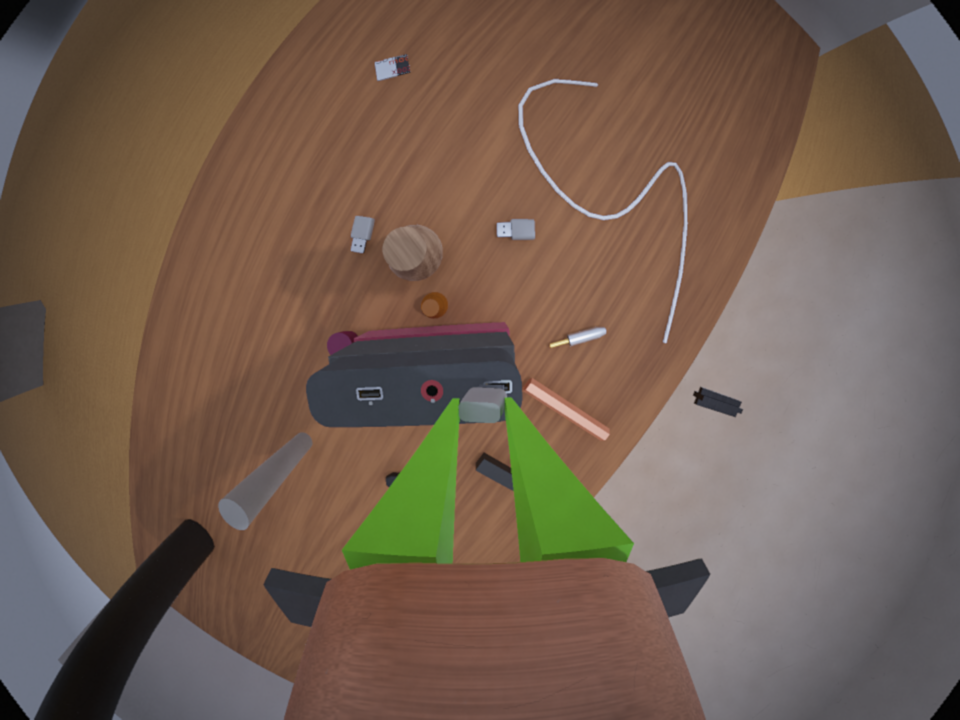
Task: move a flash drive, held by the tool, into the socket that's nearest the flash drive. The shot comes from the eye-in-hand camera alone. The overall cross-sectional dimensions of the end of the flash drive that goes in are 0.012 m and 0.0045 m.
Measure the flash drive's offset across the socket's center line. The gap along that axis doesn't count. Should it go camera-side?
No.

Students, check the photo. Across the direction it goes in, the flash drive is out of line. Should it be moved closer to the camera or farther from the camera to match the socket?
Farther

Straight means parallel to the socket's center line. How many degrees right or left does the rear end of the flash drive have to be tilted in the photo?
12° right.

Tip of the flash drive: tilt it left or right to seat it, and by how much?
Left by 12°

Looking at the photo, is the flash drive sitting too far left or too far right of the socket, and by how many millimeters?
Too far left, 3.1 mm
